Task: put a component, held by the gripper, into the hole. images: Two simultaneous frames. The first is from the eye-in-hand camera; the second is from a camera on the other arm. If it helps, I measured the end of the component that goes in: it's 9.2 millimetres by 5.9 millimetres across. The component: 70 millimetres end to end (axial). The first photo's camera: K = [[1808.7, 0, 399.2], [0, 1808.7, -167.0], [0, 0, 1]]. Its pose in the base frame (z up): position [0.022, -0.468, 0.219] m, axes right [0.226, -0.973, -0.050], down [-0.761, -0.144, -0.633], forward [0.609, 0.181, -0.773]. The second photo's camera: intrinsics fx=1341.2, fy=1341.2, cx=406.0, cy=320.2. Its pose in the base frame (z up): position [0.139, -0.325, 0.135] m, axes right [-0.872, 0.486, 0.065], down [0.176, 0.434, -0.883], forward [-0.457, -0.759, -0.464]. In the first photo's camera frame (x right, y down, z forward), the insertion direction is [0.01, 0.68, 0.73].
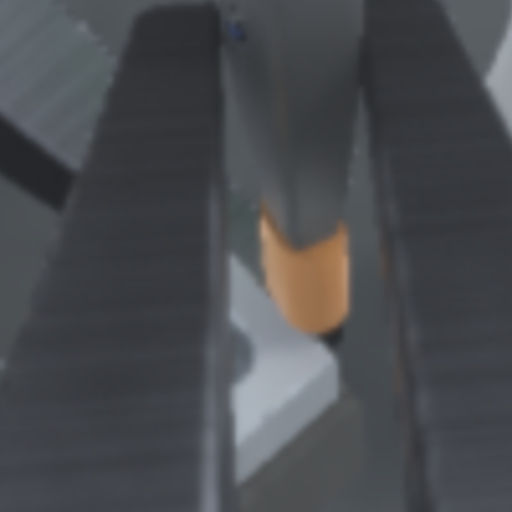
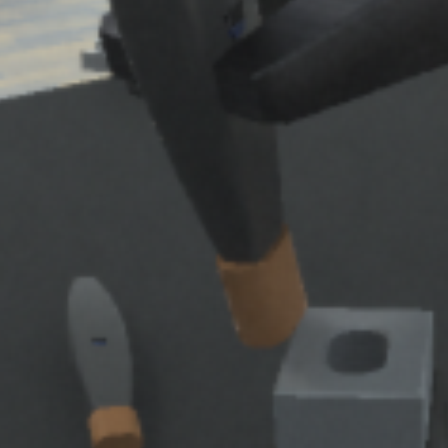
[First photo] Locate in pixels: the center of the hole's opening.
(206, 341)
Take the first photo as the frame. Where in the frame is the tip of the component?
(307, 295)
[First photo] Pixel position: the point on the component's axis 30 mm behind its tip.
(289, 40)
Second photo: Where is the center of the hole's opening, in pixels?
(357, 347)
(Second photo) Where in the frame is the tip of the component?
(273, 321)
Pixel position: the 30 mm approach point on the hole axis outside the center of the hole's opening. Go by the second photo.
(349, 59)
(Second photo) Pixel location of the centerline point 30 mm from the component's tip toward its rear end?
(201, 59)
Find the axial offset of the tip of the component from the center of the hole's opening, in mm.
1 mm
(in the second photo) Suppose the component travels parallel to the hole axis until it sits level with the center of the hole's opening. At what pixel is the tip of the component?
(274, 330)
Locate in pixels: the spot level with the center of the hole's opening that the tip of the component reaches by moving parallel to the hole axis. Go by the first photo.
(308, 300)
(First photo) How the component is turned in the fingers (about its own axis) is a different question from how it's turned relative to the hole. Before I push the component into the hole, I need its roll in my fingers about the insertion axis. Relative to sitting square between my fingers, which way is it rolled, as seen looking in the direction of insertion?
Counterclockwise
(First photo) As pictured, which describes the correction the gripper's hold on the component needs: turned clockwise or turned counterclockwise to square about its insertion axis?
It needs to be turned clockwise.
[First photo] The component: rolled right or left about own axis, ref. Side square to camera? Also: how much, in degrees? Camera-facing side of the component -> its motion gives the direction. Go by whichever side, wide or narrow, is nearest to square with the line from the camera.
right, 22°
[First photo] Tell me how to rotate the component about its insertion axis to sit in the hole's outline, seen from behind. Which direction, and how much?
Counterclockwise, 16 degrees
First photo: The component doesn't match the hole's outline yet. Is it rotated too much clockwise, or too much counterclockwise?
It's rotated too much clockwise.
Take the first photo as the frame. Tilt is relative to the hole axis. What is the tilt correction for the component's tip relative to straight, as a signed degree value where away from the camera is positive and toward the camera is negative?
+12°
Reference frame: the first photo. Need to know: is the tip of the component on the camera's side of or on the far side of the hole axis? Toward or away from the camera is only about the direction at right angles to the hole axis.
far side
